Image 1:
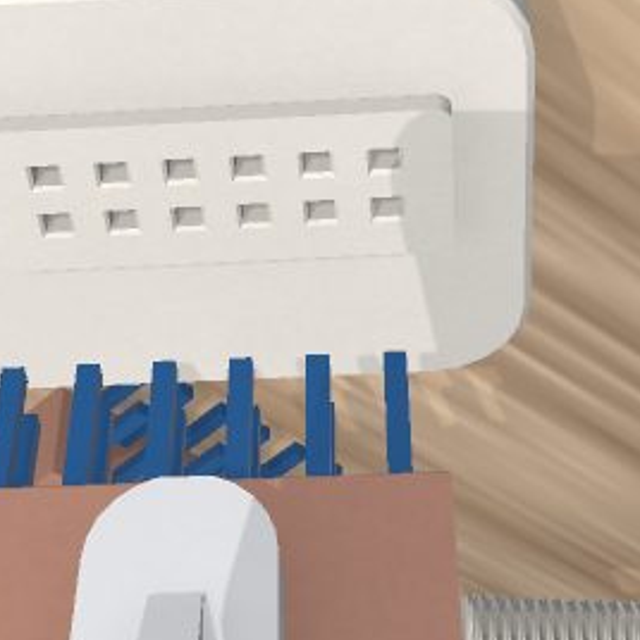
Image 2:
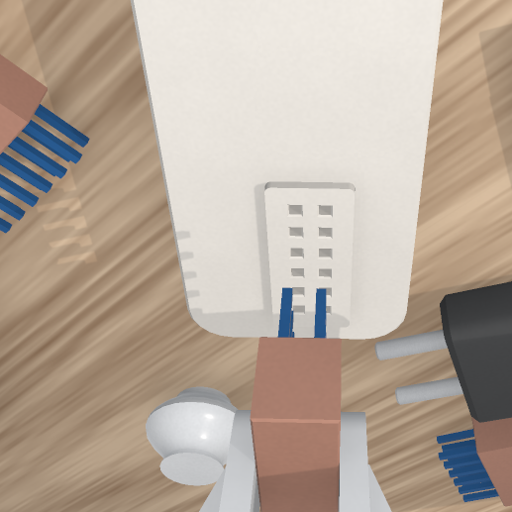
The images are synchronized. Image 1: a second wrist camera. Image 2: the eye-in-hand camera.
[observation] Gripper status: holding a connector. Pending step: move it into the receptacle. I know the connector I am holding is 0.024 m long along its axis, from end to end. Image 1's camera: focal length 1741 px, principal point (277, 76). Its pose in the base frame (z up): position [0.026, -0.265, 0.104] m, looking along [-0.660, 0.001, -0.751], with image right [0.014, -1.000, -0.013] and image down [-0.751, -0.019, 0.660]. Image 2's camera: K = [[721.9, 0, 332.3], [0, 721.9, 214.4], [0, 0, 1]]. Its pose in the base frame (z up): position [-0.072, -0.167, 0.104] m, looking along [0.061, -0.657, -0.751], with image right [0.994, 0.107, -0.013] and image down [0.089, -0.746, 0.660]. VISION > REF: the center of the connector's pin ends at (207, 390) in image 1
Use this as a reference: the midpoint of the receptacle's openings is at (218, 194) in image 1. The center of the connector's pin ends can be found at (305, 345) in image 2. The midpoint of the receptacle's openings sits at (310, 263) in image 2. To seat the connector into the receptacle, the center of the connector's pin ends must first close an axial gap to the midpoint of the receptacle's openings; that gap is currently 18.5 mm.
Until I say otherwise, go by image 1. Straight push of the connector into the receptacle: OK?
Yes. It's lined up and straight, so push it straight in.
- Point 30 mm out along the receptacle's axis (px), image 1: (199, 535)
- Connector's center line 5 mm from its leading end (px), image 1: (204, 451)
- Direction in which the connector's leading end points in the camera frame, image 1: [0.01, -0.66, 0.75]
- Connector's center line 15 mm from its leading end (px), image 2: (301, 426)
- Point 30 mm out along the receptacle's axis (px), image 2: (303, 405)
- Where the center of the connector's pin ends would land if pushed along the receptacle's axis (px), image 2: (309, 263)
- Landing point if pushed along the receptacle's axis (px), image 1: (218, 195)
